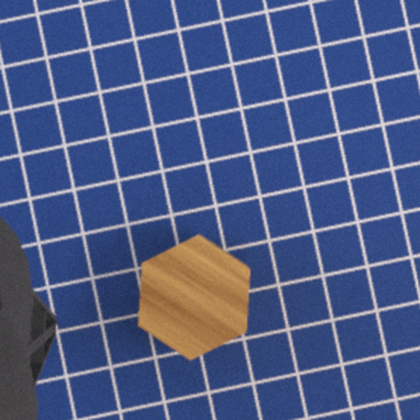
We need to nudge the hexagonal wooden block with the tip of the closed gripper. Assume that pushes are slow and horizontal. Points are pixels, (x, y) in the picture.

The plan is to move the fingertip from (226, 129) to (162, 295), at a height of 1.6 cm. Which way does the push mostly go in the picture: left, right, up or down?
down

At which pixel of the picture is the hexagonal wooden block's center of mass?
(195, 293)

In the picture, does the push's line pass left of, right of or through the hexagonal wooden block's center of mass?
Left of it

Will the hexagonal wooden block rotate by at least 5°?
Yes.
